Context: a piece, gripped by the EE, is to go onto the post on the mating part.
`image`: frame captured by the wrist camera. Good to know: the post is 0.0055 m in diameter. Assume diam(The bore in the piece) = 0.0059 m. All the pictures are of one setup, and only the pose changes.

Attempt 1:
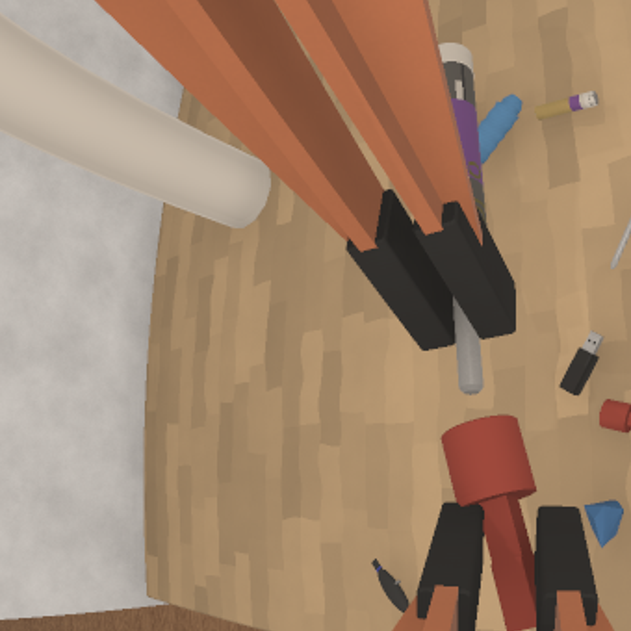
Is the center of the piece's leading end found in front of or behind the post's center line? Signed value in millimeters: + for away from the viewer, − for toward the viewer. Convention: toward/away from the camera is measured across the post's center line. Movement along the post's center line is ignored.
-0.7

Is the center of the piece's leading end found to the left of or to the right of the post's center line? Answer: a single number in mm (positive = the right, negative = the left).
+1.0

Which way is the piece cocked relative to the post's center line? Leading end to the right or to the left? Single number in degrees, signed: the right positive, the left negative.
-9.3

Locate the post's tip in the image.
x=471, y=392

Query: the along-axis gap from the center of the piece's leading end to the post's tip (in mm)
8.4 mm

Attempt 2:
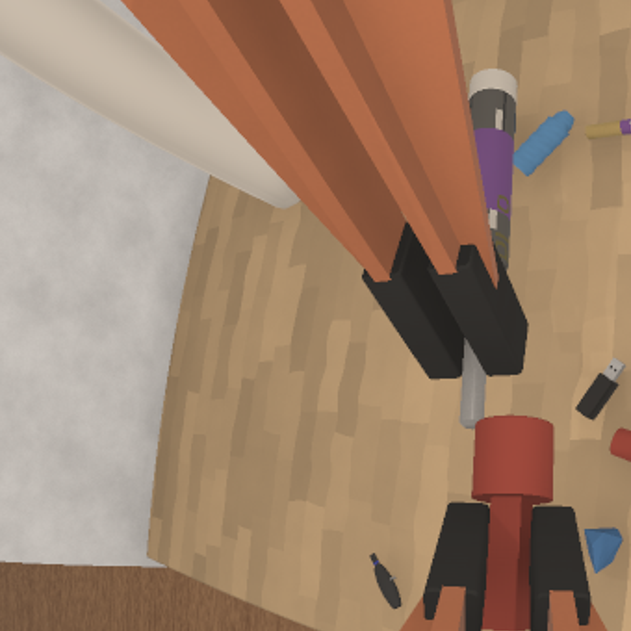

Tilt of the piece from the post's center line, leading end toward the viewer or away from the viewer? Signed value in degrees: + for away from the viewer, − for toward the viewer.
0.0

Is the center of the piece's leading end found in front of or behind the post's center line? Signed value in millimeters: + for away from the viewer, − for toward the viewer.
-5.7

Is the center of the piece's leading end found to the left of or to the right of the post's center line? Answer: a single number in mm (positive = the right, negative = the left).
+9.5

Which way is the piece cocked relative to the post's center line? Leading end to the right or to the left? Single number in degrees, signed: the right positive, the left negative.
0.0

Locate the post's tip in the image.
x=471, y=427

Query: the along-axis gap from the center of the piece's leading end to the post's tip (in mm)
0.5 mm

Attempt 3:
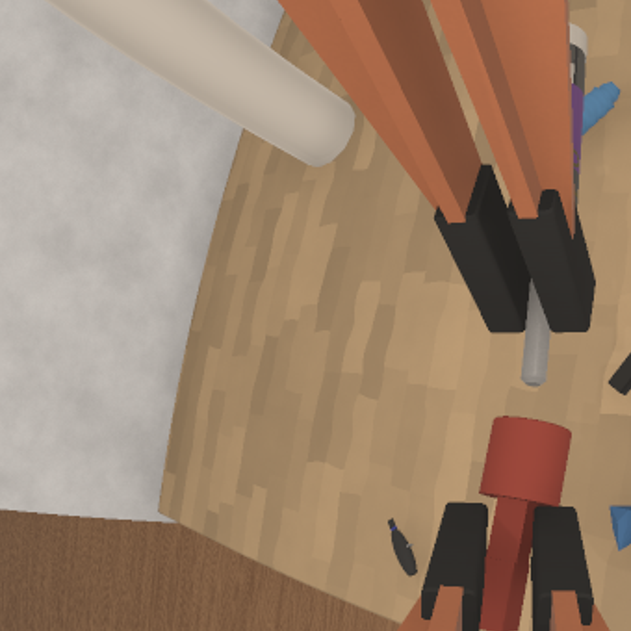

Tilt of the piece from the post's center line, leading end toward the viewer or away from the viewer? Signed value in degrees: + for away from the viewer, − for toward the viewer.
-2.7

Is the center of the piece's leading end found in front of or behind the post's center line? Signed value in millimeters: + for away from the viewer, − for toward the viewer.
+1.3

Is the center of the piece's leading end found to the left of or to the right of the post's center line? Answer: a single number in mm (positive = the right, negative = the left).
+0.8

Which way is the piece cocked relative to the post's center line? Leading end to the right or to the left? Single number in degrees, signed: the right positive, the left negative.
+4.8

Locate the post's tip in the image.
x=532, y=384

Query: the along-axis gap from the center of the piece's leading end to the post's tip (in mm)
8.7 mm

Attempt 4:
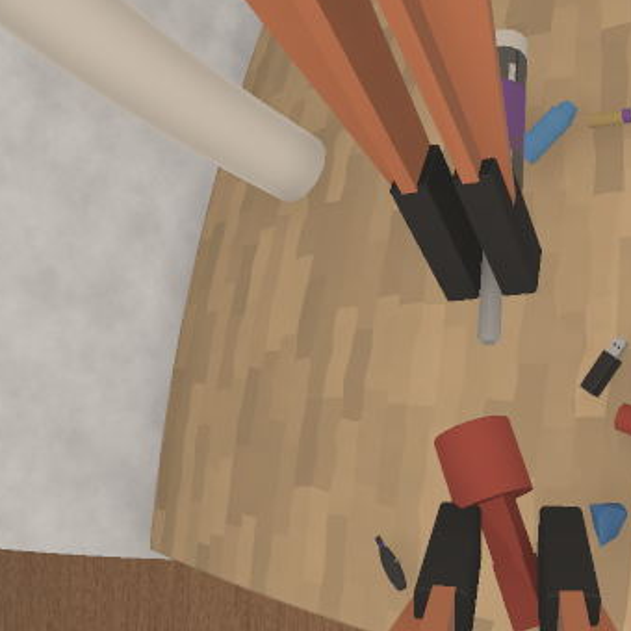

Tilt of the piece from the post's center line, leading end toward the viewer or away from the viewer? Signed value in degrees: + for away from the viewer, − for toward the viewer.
-0.7

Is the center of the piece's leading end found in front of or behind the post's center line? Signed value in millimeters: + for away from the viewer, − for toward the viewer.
-5.6

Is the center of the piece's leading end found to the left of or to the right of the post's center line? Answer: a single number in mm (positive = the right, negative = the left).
-2.7

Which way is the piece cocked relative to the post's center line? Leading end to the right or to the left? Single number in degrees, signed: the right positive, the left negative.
-20.9

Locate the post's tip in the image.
x=488, y=342

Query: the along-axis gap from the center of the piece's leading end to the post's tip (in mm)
22.9 mm

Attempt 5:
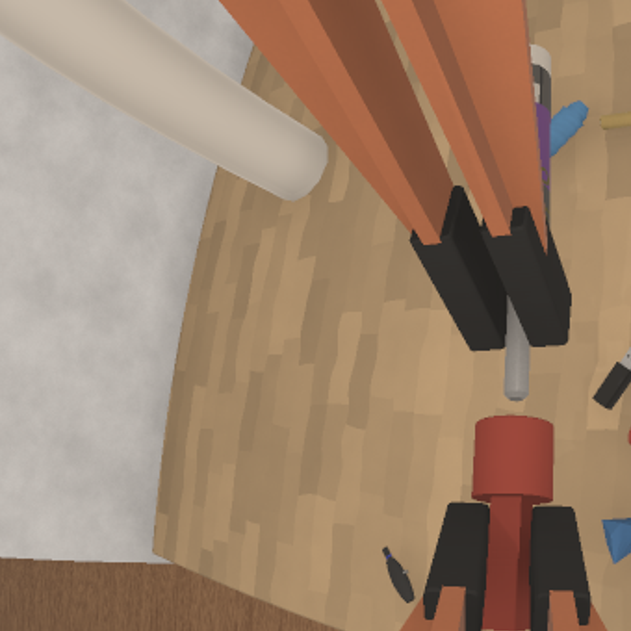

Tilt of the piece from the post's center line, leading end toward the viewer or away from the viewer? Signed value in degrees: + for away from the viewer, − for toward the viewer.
0.0

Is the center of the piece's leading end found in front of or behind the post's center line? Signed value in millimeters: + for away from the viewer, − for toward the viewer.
0.0

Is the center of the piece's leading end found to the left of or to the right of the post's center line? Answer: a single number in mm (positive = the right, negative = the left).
0.0

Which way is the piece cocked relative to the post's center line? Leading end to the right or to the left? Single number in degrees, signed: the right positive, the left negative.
0.0

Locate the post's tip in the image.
x=515, y=399

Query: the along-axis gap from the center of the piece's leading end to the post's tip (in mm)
5.9 mm

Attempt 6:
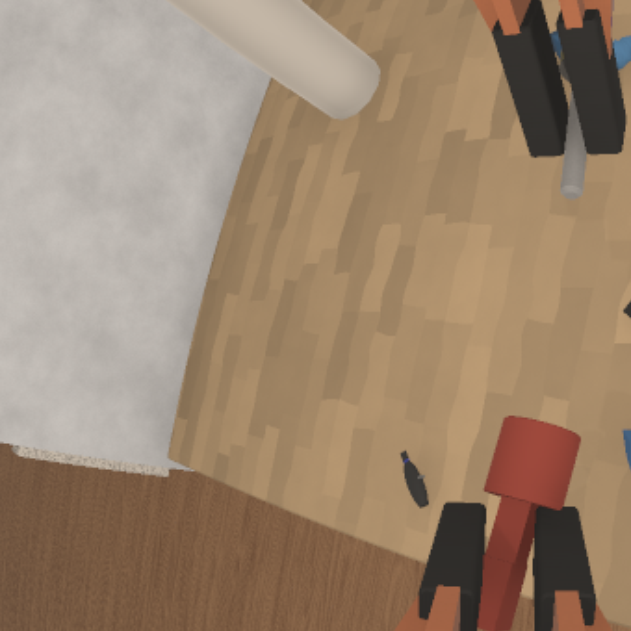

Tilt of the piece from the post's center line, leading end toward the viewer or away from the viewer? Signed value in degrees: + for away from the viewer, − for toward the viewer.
-3.3

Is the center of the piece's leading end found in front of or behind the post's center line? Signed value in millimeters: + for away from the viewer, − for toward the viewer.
+4.3

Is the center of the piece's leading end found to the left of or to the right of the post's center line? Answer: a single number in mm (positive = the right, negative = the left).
-0.3

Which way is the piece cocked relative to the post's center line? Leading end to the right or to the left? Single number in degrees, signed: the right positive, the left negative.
+8.0

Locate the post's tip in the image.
x=571, y=195

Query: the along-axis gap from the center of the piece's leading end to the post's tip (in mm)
54.6 mm

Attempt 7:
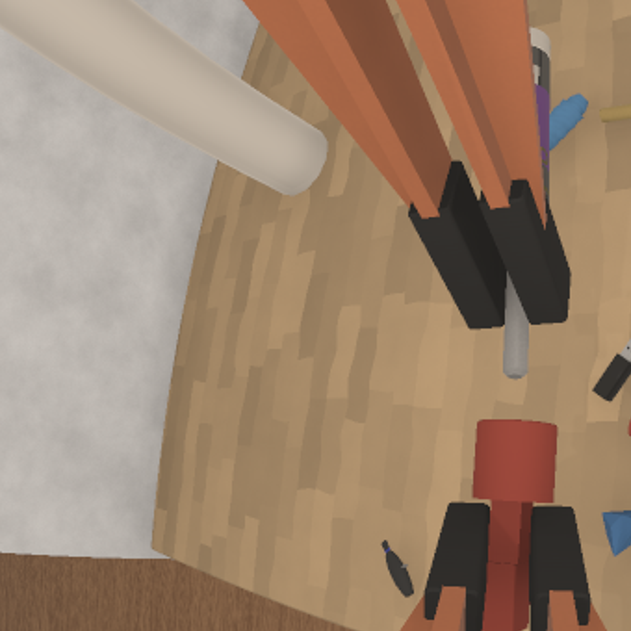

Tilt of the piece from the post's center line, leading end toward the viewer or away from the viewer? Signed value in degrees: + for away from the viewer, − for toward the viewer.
-8.8

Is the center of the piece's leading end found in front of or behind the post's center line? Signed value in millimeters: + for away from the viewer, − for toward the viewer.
-0.7

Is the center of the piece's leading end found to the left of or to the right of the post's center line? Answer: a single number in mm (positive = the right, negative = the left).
+0.9

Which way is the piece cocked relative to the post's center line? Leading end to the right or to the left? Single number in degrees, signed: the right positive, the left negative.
+1.3

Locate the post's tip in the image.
x=514, y=376

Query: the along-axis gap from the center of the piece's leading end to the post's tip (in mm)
10.6 mm

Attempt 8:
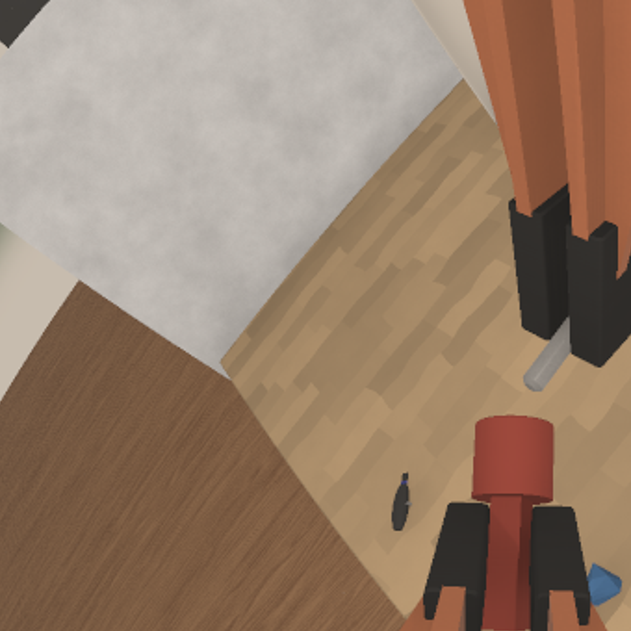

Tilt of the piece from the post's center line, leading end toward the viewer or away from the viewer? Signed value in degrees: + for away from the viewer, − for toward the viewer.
+5.8

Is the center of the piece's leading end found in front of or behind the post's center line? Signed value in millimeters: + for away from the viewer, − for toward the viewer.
-4.9

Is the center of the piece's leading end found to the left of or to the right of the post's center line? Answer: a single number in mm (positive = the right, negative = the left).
+2.4

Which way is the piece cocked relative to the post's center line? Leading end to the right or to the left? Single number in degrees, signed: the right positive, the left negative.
-33.1

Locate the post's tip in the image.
x=529, y=387

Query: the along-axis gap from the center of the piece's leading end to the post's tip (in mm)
10.1 mm
